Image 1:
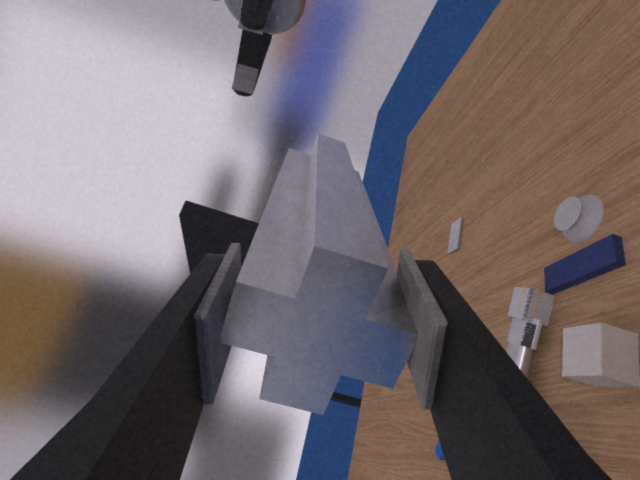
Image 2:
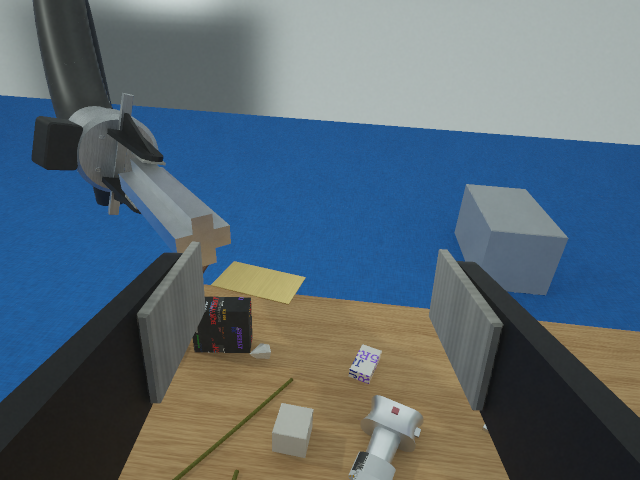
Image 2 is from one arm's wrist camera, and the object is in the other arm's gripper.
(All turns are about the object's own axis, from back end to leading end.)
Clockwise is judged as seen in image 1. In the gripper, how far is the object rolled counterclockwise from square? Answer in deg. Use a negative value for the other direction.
-17

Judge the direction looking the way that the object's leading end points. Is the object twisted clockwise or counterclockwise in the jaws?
clockwise
